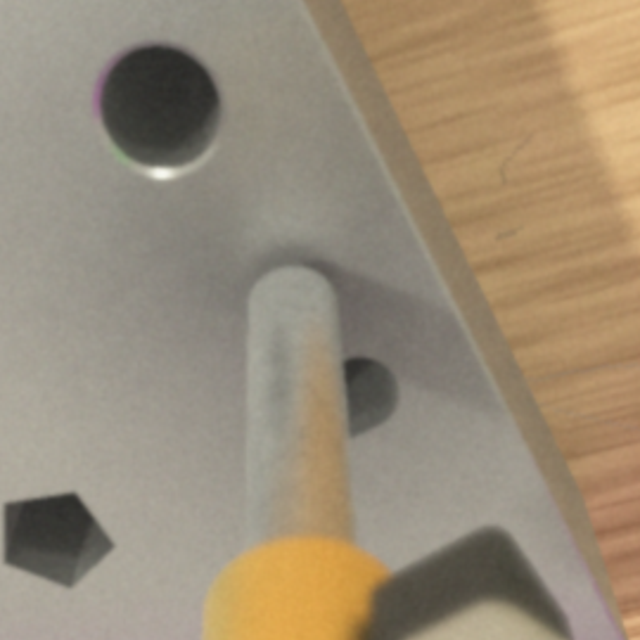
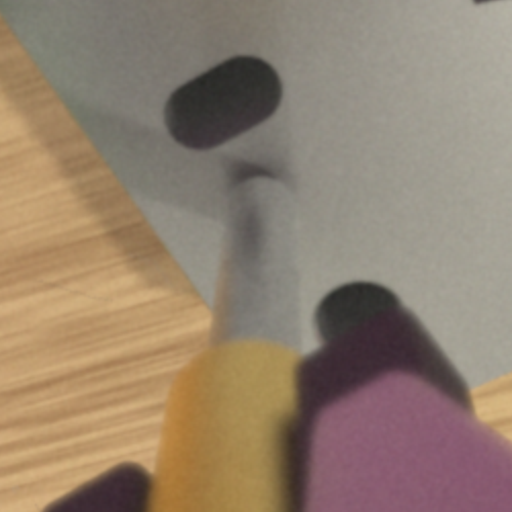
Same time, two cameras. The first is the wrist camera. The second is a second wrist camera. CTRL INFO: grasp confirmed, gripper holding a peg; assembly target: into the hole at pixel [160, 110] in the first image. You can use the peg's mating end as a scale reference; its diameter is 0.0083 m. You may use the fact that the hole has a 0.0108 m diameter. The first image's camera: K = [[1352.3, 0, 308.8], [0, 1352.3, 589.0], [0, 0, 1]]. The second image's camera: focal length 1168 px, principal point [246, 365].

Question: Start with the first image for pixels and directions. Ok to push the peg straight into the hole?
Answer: Not yet. Tilt the peg's back end 3° left and 5° closer to the camera, pivoting on its leading end. Shift the peg 0.0144 m left and 0.0150 m closer to the camera. Then slide it straight in.
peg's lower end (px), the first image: [293, 306]
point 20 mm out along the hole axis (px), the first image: [136, 186]
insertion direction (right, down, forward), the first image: [0.00, -0.58, 0.82]
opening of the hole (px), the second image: [359, 321]
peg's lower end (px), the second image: [261, 211]
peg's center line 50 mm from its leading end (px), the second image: [248, 460]
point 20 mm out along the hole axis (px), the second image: [373, 420]
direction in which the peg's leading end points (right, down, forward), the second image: [0.03, -0.50, 0.87]
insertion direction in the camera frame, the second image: [0.00, -0.58, 0.82]
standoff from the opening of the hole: 0.0028 m
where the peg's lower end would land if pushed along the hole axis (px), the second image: [261, 200]
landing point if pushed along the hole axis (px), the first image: [293, 294]
